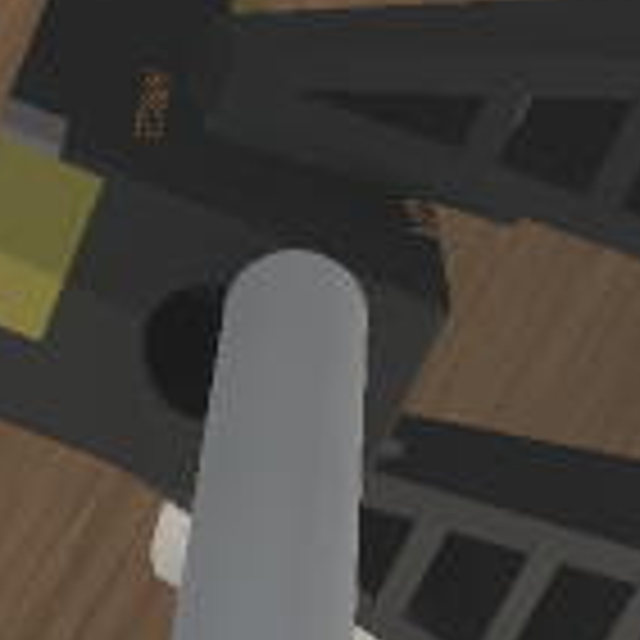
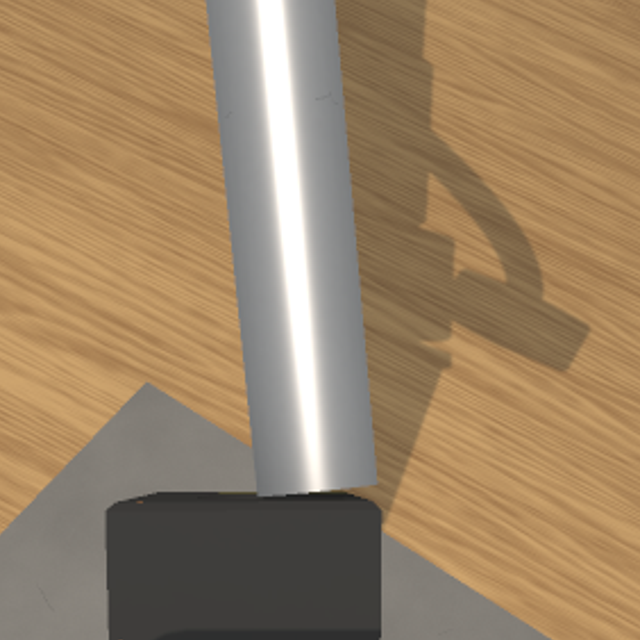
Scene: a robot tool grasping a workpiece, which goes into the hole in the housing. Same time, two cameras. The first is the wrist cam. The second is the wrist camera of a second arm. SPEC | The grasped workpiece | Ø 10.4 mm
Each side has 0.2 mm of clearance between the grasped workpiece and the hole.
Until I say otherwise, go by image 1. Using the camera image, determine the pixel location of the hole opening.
(213, 353)

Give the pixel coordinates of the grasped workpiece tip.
(295, 316)

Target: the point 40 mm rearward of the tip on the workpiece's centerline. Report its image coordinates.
(264, 624)

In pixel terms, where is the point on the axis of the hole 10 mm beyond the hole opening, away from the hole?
(208, 407)

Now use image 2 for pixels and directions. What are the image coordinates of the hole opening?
(257, 496)

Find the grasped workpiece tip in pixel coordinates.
(317, 490)

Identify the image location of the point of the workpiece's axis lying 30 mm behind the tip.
(281, 122)

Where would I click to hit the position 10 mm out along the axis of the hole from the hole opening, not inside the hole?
(256, 382)

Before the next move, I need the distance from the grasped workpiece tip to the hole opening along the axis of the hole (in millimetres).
0.6 mm

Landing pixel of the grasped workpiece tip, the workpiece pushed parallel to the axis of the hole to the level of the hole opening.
(317, 497)

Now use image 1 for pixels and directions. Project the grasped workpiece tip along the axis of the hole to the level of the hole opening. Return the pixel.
(295, 313)

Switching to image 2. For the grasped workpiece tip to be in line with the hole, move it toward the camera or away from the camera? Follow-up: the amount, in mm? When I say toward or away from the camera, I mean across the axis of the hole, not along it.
Away, 4.3 mm

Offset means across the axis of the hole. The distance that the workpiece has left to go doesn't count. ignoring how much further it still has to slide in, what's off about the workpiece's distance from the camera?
it's too close

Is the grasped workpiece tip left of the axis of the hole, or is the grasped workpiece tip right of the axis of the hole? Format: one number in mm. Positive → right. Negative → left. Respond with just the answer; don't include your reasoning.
5.3

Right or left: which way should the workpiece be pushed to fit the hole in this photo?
It should be pushed to the left.

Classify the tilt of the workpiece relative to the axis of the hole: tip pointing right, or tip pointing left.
Right

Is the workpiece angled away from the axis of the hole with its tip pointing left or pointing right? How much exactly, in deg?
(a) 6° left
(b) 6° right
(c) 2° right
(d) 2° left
b

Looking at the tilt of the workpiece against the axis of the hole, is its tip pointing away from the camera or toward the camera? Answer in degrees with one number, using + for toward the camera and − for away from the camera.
0

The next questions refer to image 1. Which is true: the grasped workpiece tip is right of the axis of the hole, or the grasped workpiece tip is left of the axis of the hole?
Right

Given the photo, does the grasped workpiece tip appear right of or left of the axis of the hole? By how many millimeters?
Right, 5.9 mm
